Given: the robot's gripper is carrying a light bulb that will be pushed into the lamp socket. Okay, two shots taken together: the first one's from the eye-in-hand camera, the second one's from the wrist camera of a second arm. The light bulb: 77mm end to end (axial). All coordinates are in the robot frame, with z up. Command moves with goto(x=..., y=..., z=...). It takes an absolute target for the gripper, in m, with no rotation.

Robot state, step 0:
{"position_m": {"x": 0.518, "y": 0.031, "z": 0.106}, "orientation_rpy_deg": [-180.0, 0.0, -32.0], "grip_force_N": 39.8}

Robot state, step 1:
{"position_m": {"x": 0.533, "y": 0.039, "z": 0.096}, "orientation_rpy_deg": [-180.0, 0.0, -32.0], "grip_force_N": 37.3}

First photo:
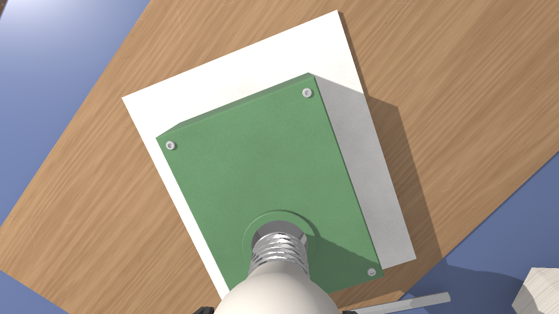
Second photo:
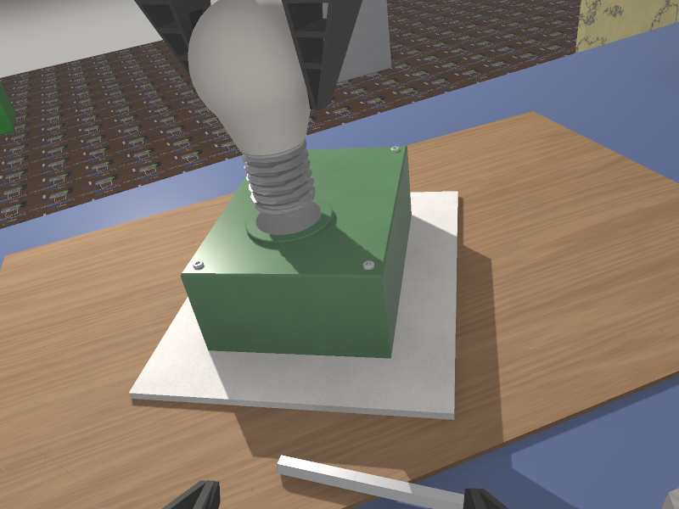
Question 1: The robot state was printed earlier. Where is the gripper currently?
{"x": 0.533, "y": 0.039, "z": 0.096}
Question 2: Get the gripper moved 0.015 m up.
goto(x=0.533, y=0.039, z=0.111)
